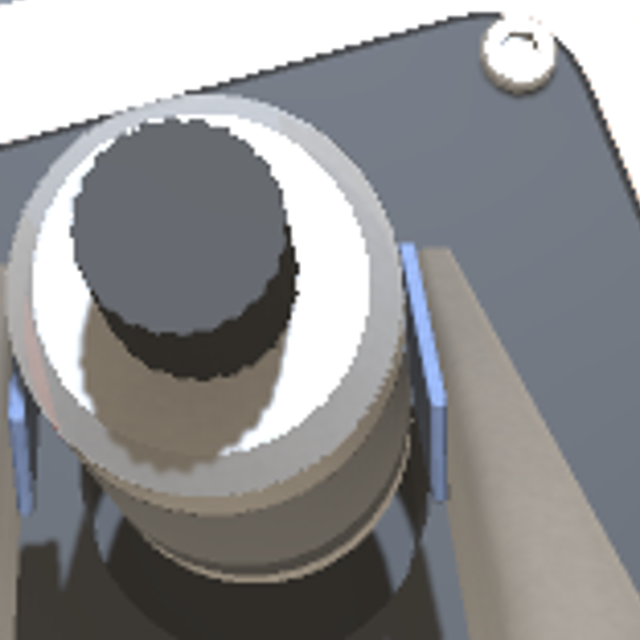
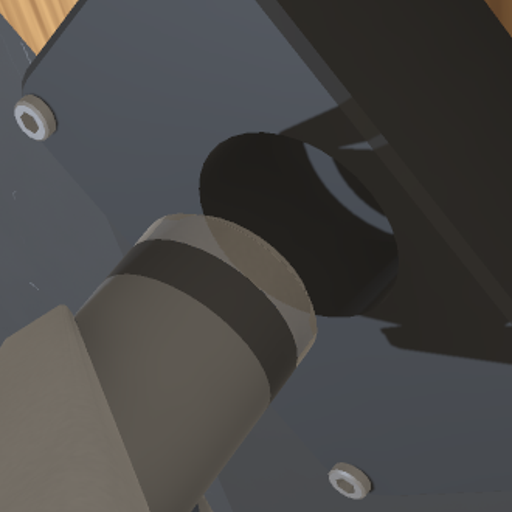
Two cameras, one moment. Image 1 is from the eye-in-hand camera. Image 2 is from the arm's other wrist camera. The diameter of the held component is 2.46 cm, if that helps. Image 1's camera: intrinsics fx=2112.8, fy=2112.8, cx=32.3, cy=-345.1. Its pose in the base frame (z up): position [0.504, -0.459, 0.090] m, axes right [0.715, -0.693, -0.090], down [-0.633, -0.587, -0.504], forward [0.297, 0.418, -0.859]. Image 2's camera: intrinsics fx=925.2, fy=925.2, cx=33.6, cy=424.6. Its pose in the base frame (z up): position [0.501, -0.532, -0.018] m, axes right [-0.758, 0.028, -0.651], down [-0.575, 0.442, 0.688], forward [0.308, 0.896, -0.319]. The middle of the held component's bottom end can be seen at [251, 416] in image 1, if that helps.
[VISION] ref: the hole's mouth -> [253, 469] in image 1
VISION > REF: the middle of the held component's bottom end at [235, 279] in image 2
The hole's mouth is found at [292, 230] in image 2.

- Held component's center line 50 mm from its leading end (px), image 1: [185, 245]
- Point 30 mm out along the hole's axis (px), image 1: [253, 394]
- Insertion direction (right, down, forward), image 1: [0.09, 0.50, 0.86]
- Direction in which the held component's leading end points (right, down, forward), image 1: [0.16, 0.50, 0.85]
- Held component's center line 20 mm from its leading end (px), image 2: [142, 397]
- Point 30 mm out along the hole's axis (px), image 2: [144, 393]
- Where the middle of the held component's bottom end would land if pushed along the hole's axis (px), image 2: [278, 232]
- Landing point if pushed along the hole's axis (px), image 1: [251, 438]
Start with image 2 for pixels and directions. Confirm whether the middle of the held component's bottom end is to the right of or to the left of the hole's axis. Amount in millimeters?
Left, 1 mm
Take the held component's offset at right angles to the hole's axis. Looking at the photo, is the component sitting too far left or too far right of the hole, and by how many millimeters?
Too far left, 1 mm
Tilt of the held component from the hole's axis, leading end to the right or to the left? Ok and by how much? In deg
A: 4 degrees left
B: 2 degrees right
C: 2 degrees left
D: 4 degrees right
A
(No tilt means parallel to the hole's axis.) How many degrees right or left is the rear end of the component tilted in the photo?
4° right.
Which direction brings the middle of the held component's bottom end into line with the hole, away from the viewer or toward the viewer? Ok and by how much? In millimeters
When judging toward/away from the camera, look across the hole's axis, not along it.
Toward, 2 mm
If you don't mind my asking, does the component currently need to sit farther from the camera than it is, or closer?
closer
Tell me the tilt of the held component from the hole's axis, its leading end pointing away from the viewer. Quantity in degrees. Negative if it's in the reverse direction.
-2
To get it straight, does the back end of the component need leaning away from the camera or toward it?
Toward the camera
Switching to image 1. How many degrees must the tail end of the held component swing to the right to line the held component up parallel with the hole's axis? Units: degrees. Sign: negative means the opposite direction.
4
